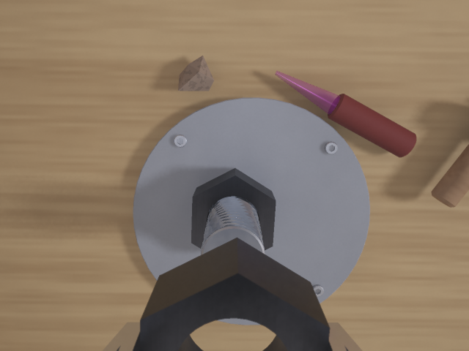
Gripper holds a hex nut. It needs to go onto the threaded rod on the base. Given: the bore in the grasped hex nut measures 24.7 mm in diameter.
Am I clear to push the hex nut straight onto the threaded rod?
Yes. It's lined up and straight, so push it straight on.
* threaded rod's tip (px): (233, 257)
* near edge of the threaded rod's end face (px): (233, 228)
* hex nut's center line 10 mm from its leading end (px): (232, 341)
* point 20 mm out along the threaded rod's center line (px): (232, 283)
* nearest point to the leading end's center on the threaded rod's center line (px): (232, 317)
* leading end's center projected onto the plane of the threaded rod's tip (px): (233, 257)
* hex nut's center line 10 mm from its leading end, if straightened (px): (232, 341)
